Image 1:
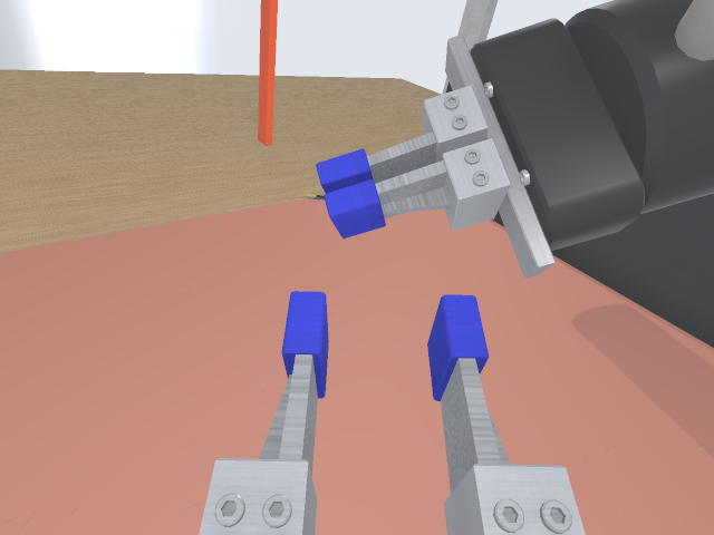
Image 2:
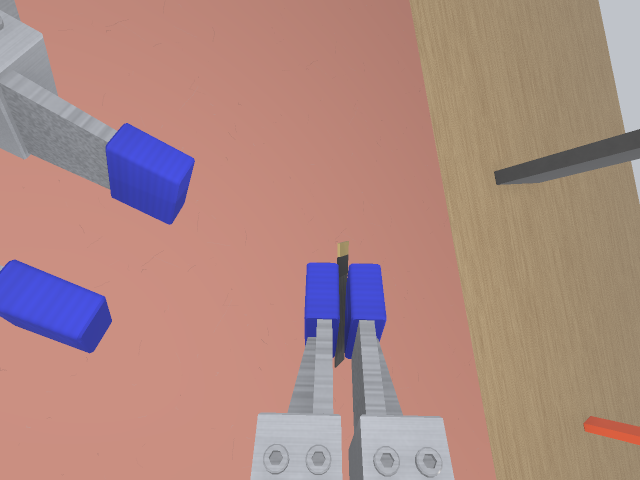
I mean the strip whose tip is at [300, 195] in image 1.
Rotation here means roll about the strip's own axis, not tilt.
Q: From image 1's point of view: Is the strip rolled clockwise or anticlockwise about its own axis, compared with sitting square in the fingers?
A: clockwise
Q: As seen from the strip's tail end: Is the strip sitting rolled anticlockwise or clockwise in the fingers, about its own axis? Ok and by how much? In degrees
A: 25° anticlockwise
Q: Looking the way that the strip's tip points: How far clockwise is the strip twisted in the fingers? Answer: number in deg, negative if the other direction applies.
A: -25
